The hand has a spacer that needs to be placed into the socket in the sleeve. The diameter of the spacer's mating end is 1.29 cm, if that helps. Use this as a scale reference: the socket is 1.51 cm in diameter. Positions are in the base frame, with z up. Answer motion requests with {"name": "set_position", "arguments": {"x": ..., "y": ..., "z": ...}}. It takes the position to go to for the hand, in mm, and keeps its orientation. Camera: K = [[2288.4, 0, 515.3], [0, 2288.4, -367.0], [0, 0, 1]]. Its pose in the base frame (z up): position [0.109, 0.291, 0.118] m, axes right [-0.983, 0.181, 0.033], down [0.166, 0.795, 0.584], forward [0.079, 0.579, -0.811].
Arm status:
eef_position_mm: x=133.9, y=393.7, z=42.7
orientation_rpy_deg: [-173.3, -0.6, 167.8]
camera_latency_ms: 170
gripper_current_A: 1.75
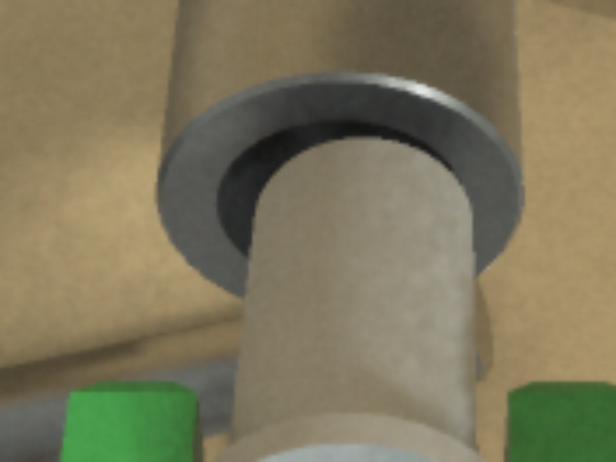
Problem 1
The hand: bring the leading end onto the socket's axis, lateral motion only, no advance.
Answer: {"name": "set_position", "arguments": {"x": 135.9, "y": 395.7, "z": 42.7}}

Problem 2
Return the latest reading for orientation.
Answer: [-173.3, -0.6, 167.8]
